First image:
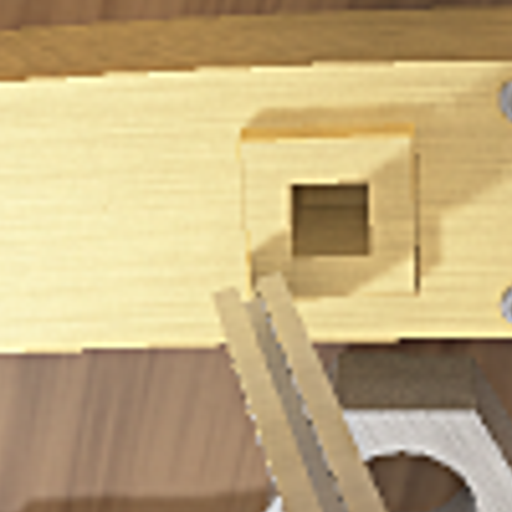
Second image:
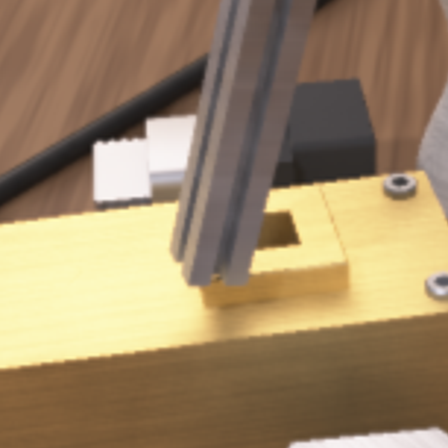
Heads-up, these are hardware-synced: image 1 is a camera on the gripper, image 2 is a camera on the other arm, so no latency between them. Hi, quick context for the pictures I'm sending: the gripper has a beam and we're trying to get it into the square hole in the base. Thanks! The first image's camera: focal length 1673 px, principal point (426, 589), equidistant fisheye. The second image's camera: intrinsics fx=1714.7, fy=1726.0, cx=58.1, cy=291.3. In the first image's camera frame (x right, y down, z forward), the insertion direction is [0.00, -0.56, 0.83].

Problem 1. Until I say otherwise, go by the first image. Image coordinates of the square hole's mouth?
(329, 220)

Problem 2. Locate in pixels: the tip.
(254, 313)

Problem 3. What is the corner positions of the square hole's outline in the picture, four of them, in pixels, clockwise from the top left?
(287, 184), (368, 182), (371, 255), (292, 257)

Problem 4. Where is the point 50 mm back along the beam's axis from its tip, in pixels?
(324, 493)

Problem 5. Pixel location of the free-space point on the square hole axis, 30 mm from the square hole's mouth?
(317, 311)

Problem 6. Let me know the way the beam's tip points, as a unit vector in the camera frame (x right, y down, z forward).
[-0.24, -0.55, 0.80]

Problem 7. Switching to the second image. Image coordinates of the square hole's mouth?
(263, 231)

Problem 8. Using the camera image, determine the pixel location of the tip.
(207, 267)

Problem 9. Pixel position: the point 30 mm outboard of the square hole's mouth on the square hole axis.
(255, 69)

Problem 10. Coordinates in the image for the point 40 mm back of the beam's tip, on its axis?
(258, 40)

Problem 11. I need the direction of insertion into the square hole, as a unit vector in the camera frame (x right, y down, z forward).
[0.11, 0.81, 0.57]

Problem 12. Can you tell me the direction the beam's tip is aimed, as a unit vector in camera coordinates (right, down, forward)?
[-0.14, 0.82, 0.56]

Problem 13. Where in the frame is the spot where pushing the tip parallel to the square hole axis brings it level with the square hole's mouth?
(208, 282)

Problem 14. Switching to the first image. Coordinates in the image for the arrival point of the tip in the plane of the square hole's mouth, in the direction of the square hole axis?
(256, 305)

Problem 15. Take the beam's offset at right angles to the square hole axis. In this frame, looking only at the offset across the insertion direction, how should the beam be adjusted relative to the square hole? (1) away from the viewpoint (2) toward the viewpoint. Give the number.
2

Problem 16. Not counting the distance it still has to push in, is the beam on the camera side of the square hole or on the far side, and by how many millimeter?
On the far side, 14.6 mm.

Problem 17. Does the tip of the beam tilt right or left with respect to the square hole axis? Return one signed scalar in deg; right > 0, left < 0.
-14

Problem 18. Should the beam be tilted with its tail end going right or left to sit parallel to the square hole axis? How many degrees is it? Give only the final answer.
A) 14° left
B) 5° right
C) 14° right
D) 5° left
A

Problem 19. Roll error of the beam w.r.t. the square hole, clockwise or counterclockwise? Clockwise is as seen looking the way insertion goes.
Counterclockwise

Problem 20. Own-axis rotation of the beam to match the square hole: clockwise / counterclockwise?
Clockwise

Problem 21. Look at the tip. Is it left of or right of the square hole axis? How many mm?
Left, 7.9 mm

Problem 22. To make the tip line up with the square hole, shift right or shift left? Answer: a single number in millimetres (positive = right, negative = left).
7.9

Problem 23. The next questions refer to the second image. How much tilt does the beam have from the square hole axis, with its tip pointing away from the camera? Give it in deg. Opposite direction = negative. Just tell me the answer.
-1

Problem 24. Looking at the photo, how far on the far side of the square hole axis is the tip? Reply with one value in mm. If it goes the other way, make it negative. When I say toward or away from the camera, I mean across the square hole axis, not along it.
-13.7

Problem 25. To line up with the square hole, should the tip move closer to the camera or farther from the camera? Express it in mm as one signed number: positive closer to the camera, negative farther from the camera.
-13.7
